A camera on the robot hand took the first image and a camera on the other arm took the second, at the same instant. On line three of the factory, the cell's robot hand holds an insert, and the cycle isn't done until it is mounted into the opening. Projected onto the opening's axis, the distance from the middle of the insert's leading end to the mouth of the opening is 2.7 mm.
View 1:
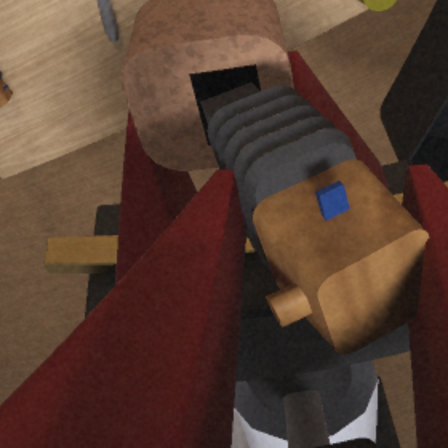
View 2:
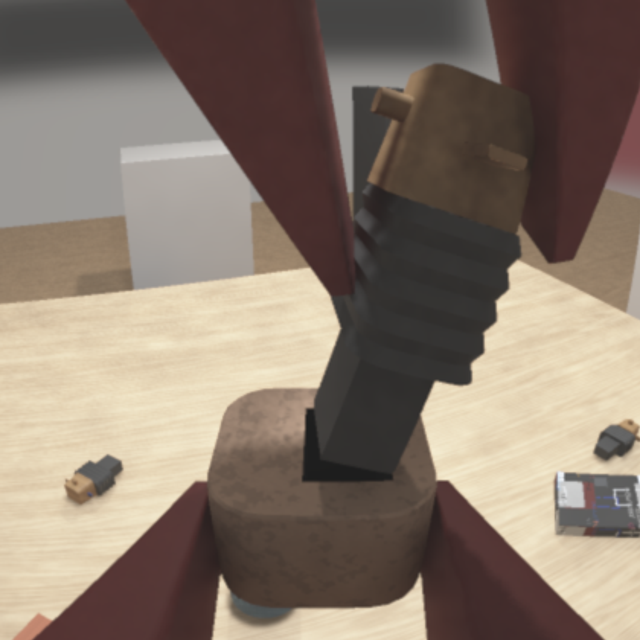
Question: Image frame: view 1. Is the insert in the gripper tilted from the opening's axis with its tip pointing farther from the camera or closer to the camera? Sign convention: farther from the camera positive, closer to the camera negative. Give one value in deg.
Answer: 11
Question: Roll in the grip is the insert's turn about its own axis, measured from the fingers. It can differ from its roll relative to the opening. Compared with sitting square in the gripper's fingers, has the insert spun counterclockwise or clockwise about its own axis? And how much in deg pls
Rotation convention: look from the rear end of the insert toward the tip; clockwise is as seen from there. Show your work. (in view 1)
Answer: Across its tip, its midline runs from [212, 134] to [259, 115]
Square in the fingers, that would run from [211, 130] to [259, 119]
So it's rolled about 11° counterclockwise
Final answer: Counterclockwise, 11°
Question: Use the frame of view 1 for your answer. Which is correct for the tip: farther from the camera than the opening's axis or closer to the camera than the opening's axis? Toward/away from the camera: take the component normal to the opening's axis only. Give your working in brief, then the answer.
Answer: View 1: tip at [235, 125], opening at [230, 107]
View 2: tip at [349, 438], opening at [345, 441]
Let g be the gap along the axis, d the offset away from view 1's camera, and s the offset to the right in view 1
s ≈ 0.7 mm
In view 1 it looks 3.6 mm out along the axis: 0.61 g + 0.79 d = 3.6
In view 2 it looks 0.6 mm out along the axis: 0.78 g - 0.63 d - 0.04 s = 0.6
Solving: g = 2.8 mm, d = 2.4 mm
Final answer: Farther
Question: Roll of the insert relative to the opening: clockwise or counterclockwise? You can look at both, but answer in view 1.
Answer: Counterclockwise
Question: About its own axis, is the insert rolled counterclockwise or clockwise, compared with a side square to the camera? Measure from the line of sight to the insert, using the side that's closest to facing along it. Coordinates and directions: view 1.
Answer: Clockwise
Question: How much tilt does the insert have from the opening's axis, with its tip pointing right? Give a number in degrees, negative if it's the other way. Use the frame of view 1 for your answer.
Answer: -17
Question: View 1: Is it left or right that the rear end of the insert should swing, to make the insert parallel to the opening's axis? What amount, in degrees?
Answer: Left, 17°
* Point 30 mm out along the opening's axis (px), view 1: [239, 220]
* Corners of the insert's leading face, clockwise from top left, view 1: [201, 101], [249, 82], [268, 146], [222, 164]
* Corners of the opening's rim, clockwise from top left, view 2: [305, 407], [381, 406], [393, 480], [301, 482]
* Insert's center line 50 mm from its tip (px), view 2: [468, 106]
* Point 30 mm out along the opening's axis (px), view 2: [349, 260]
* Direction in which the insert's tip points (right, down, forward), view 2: [-0.30, 0.95, 0.10]
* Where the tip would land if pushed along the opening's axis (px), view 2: [348, 452]
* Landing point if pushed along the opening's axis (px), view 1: [235, 116]
